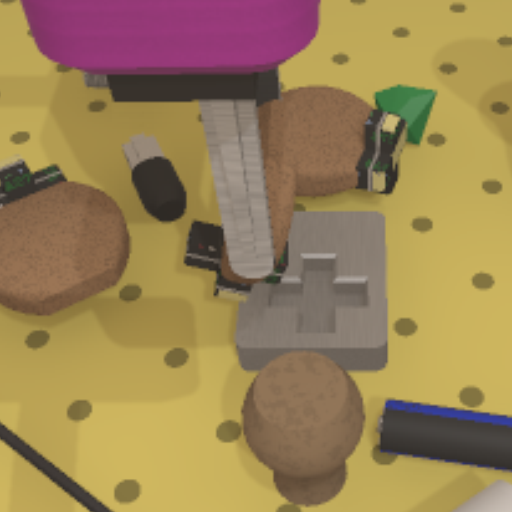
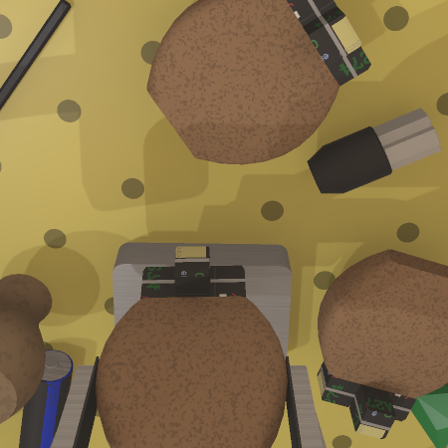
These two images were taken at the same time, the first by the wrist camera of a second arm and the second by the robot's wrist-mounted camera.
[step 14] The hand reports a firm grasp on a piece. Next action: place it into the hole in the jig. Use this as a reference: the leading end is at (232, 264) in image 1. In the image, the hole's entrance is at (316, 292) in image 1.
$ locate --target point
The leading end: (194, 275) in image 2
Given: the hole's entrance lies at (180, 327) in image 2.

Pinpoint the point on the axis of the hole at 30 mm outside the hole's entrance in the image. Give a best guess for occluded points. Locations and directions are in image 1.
(311, 221)
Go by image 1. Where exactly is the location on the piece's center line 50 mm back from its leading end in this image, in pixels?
(280, 138)
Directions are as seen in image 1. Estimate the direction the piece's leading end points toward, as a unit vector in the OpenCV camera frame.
[-0.35, 0.61, 0.71]
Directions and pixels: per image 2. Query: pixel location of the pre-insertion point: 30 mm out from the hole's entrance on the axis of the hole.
(173, 405)
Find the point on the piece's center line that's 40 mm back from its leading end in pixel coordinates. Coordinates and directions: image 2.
(191, 422)
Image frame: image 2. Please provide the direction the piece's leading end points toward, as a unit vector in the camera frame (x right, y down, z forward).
[-0.01, -0.64, 0.77]
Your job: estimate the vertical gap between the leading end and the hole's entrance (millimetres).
7.7 mm
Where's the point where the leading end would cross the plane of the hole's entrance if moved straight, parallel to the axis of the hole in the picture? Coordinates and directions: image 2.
(195, 259)
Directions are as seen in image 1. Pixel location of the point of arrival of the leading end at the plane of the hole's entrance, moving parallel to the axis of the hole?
(235, 280)
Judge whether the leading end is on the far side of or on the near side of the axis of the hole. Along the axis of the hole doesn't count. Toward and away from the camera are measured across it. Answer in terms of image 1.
far side
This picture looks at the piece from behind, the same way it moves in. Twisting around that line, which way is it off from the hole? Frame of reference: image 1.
Counterclockwise.
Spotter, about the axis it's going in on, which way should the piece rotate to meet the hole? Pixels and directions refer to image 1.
Clockwise
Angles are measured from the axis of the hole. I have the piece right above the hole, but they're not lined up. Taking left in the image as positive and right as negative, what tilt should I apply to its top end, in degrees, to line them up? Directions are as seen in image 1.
21°
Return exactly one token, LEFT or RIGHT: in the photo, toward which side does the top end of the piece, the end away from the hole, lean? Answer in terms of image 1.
RIGHT
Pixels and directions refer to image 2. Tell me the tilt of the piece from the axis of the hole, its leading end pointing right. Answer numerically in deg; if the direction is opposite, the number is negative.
-2
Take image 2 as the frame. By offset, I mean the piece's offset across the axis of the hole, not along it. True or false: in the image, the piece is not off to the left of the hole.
True
